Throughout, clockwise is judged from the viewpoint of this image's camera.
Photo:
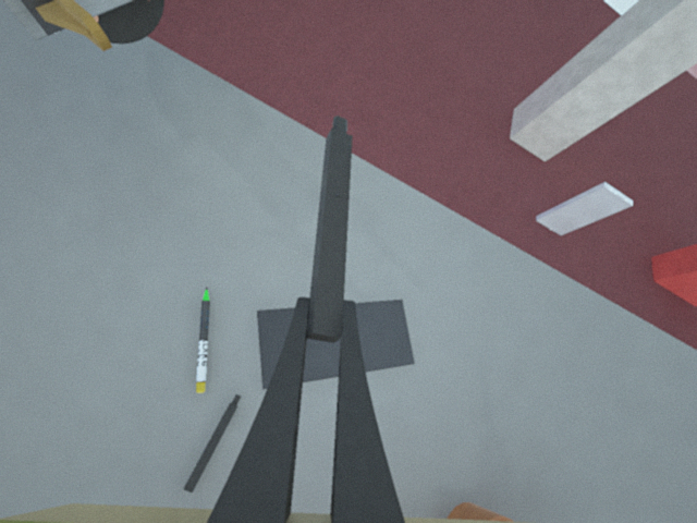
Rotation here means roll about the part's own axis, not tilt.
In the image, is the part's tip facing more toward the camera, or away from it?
Away
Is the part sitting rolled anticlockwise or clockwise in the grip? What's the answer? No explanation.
Clockwise
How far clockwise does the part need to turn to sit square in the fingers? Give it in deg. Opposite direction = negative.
-21
